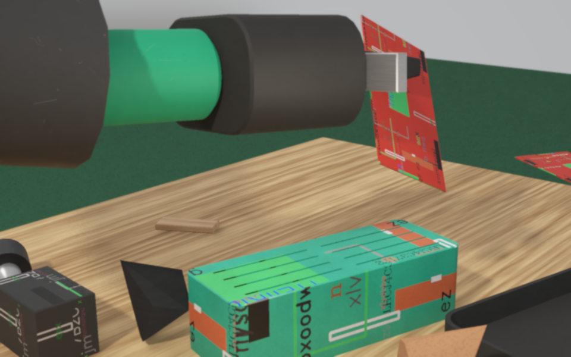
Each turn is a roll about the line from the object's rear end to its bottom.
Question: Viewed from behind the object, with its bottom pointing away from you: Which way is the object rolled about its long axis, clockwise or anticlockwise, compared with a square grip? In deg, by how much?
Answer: anticlockwise, 9°
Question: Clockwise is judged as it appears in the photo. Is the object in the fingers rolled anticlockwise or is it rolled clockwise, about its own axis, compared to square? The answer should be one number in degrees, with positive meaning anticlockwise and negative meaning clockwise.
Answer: -9
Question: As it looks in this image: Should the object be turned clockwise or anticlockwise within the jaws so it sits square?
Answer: anticlockwise
